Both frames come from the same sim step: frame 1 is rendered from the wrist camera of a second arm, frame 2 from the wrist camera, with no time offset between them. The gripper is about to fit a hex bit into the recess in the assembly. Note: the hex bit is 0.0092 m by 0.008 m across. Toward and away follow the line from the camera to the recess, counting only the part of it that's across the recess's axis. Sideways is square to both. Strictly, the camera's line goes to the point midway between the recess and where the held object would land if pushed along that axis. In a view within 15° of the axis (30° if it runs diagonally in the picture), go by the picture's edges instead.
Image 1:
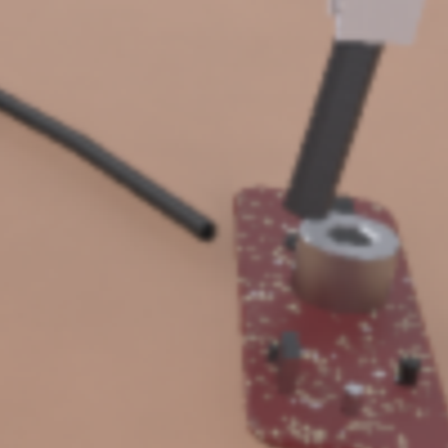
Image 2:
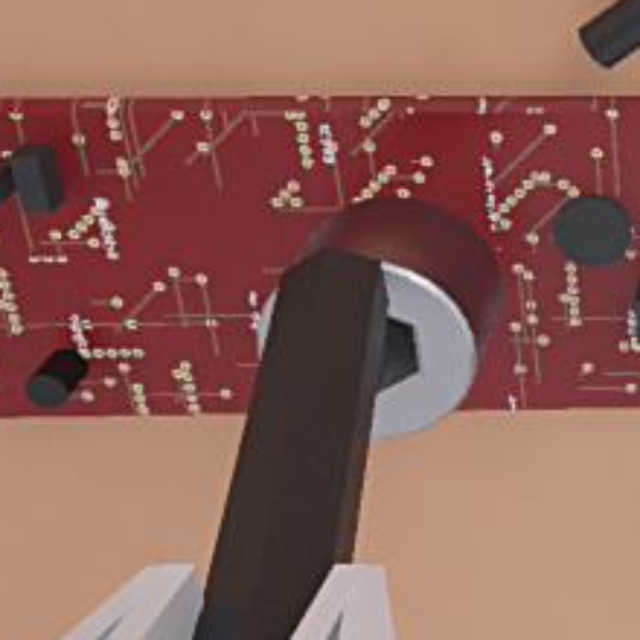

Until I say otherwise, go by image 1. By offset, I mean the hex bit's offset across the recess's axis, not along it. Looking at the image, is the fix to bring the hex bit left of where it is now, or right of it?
The fix is to bring it right.
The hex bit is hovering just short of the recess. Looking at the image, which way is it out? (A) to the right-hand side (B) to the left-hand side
B
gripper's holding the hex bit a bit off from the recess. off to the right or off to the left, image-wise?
to the left
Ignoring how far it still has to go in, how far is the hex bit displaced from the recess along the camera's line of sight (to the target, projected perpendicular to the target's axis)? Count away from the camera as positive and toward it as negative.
-1.8 mm
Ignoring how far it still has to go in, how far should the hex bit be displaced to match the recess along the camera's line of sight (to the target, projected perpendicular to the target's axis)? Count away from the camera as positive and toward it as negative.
+1.8 mm
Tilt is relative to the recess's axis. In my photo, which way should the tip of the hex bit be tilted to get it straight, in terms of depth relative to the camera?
Away from the camera
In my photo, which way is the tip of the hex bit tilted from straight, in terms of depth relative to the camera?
Toward the camera
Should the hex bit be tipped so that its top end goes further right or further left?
left
